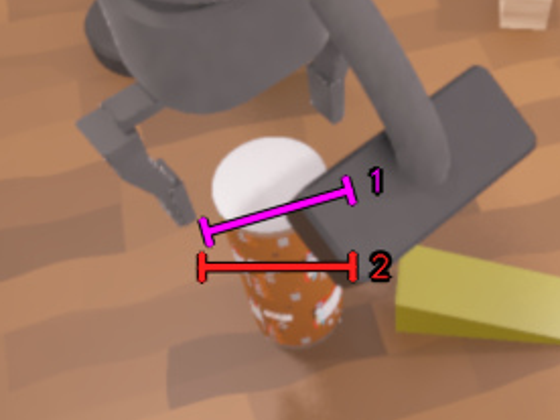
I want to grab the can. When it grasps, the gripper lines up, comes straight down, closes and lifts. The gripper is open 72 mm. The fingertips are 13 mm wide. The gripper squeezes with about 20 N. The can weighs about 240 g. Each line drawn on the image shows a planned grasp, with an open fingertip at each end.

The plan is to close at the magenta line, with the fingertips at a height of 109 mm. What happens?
It's held firmly, and lifts cleanly.
